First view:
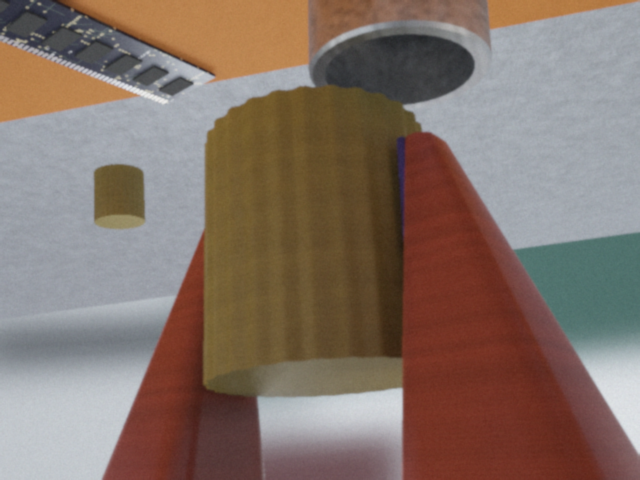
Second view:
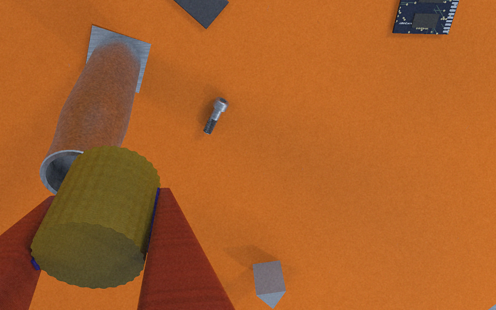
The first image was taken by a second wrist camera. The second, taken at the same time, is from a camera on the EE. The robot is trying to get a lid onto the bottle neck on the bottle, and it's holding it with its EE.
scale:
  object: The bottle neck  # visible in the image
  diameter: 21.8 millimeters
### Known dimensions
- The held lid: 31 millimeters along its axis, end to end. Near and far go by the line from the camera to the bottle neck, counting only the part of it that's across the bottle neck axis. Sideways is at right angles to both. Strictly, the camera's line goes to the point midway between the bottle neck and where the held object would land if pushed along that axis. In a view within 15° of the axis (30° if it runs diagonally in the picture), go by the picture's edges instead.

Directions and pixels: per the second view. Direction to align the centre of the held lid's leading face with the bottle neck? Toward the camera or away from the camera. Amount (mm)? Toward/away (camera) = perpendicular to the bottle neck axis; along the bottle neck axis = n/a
away, 7 mm
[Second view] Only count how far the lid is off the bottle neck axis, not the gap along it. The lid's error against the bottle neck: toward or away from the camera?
Toward
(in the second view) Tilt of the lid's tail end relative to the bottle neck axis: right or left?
left
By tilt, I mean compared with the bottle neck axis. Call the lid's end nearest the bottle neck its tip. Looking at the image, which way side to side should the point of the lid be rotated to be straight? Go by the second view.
Left
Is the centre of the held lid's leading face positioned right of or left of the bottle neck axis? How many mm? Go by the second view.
right, 13 mm
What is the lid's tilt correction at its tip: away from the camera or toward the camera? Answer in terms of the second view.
The tip needs 6° away from the camera.
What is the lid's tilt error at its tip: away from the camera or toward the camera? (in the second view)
The tip is off by 6° toward the camera.
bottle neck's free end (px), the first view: (399, 73)
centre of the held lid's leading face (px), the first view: (314, 146)
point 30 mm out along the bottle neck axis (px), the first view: (410, 323)
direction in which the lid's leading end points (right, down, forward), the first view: [-0.06, -0.93, 0.35]
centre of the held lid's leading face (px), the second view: (116, 180)
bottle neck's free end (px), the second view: (74, 177)
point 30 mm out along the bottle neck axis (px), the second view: (50, 244)
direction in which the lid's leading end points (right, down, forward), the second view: [-0.05, -0.62, 0.78]
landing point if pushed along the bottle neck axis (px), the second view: (118, 170)
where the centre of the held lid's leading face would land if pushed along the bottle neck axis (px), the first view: (313, 110)
